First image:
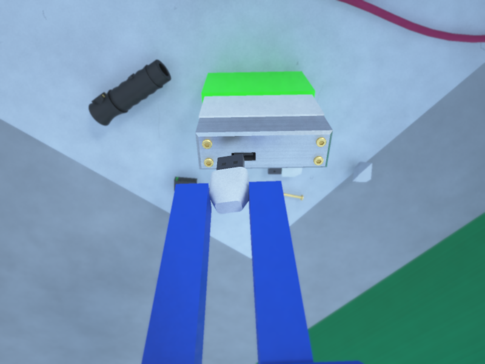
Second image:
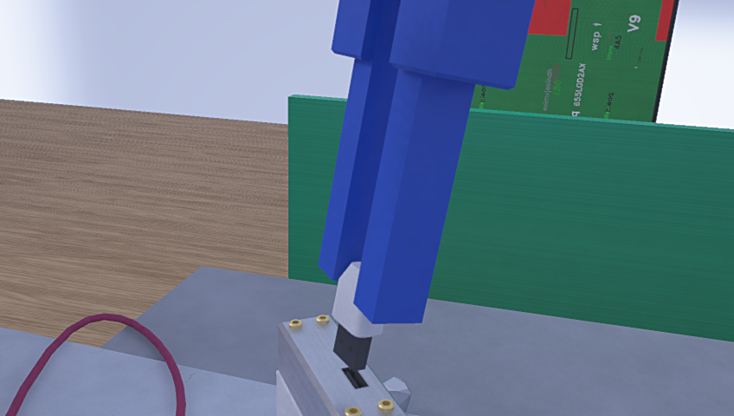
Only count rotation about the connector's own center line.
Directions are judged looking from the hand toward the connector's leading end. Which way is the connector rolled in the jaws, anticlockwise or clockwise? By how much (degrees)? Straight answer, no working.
anticlockwise, 10 deg

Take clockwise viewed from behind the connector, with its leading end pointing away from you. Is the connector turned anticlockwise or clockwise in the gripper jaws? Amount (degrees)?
anticlockwise, 10 deg

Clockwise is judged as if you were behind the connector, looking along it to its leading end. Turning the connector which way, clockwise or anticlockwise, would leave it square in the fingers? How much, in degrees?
clockwise, 10 deg
